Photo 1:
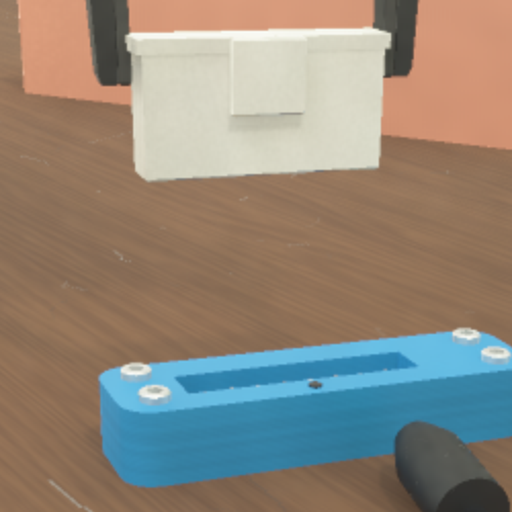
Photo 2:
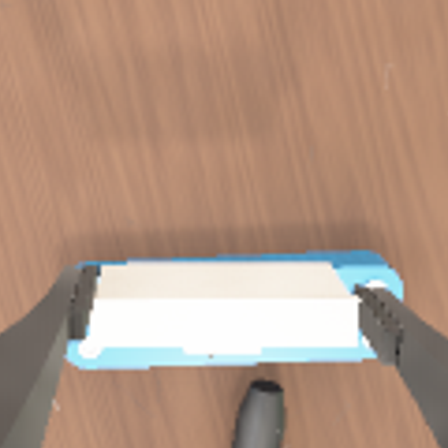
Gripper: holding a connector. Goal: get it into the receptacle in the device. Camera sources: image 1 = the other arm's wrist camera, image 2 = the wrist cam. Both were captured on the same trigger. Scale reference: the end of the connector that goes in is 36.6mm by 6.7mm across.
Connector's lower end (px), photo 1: (258, 170)
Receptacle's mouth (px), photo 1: (298, 371)
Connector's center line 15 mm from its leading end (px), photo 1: (259, 64)
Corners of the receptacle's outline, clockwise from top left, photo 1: (173, 376), (398, 351), (419, 366), (188, 393)
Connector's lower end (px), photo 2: (214, 282)
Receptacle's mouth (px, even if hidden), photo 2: (210, 321)
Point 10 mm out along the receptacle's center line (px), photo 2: (213, 340)
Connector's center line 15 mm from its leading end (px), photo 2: (220, 313)
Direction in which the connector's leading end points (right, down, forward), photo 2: [0.05, -0.28, 0.96]
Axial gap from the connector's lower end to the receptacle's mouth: 26.2 mm
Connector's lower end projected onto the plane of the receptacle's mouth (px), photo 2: (204, 241)
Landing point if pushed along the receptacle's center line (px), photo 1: (256, 338)
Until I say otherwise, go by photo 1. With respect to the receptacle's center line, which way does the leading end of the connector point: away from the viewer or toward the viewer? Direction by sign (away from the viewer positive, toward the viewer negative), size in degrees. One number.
0.2
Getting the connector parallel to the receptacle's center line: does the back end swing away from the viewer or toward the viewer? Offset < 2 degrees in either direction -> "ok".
ok
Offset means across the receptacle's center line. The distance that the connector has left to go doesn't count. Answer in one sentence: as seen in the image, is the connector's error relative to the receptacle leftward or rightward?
Its error is leftward.
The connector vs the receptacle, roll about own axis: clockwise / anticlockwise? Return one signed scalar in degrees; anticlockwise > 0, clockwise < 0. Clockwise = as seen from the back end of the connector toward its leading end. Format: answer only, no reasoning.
-1.9
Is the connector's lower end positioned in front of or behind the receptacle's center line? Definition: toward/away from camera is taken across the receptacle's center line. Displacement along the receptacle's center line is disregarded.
Behind
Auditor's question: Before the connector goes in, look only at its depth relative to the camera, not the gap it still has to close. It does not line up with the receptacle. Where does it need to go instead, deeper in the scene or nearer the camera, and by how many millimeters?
Nearer the camera, 15.0 mm
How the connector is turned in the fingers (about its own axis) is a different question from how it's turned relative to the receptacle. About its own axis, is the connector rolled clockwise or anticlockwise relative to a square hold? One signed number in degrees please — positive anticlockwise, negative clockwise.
4.5
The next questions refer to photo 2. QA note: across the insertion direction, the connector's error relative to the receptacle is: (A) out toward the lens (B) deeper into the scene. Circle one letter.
A
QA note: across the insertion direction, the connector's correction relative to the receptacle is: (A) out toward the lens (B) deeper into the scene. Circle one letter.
B
